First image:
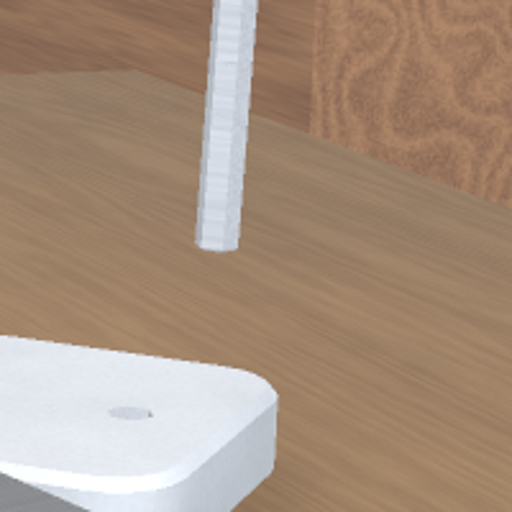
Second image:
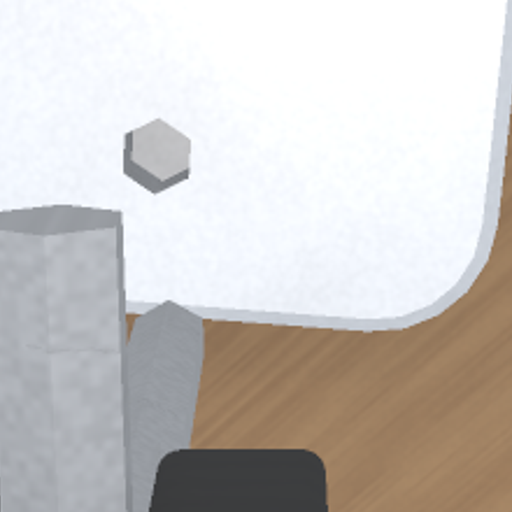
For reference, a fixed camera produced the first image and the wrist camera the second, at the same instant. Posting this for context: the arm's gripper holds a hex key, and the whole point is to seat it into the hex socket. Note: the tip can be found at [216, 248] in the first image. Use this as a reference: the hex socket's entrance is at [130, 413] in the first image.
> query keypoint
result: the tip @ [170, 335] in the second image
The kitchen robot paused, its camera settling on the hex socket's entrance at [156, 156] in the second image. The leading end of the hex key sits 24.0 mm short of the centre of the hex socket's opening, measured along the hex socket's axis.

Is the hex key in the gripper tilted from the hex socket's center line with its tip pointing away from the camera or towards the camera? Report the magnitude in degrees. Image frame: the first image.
Towards, 1°

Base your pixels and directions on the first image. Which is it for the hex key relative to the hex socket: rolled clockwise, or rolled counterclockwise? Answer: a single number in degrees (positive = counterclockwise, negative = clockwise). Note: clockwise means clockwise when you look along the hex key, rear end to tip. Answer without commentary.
+4

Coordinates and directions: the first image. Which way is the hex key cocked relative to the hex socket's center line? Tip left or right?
Left
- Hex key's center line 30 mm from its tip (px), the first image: [233, 32]
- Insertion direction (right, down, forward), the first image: [-0.04, 0.99, 0.17]
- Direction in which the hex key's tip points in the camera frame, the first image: [-0.07, 0.99, 0.15]
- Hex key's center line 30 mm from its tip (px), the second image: [141, 462]
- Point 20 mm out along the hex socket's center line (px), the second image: [132, 196]
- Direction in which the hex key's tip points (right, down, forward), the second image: [0.02, -0.36, 0.93]
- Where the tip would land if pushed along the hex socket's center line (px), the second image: [193, 270]
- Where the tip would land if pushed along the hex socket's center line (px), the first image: [207, 416]

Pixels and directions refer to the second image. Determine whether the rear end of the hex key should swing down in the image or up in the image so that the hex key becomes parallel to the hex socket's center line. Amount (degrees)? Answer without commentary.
Up, 1°

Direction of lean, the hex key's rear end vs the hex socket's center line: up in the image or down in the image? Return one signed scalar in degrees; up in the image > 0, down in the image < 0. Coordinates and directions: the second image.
-1
